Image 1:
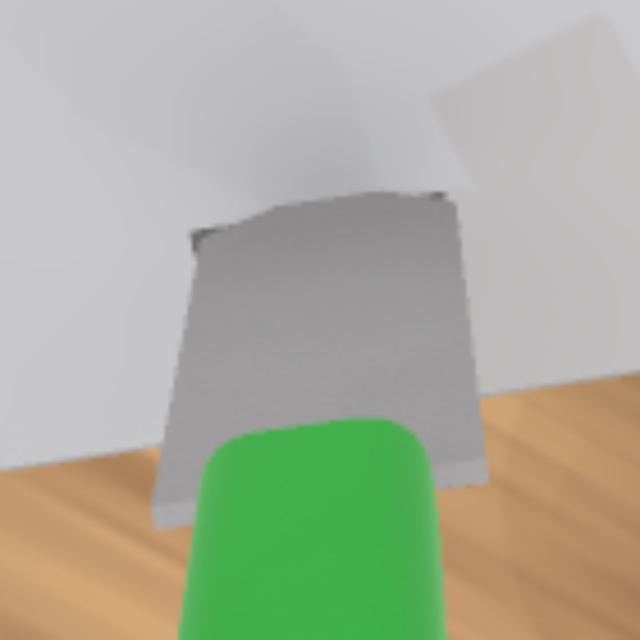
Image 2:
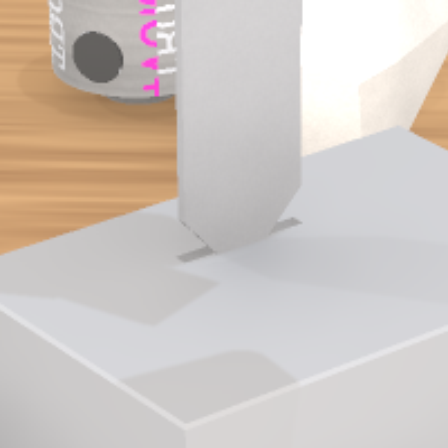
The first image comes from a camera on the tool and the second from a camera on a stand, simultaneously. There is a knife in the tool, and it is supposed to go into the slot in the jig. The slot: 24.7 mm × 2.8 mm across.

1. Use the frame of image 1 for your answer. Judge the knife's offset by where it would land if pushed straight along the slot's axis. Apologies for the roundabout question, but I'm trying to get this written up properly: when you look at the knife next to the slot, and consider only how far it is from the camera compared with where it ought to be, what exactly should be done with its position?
Move it farther from the camera
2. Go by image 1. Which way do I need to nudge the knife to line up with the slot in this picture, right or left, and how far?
Left, 1.0 mm
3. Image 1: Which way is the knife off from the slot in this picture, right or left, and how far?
Right, 1.0 mm
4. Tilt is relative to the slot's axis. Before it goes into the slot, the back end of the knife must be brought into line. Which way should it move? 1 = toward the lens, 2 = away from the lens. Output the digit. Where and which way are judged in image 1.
2
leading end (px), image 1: (330, 202)
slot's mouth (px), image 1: (319, 224)
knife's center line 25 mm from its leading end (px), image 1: (327, 291)
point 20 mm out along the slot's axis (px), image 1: (316, 301)
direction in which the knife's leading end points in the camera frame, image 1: [-0.02, -0.26, 0.97]
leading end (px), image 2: (240, 245)
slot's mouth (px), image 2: (239, 239)
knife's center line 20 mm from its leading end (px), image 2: (239, 136)
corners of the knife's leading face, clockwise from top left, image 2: (214, 252), (262, 236), (265, 238), (217, 254)
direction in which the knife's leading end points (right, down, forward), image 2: [-0.04, 0.84, 0.54]
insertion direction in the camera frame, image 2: [-0.02, 0.85, 0.52]
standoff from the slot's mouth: 0.2 mm
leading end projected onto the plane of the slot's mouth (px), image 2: (240, 246)
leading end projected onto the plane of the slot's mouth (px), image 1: (330, 202)
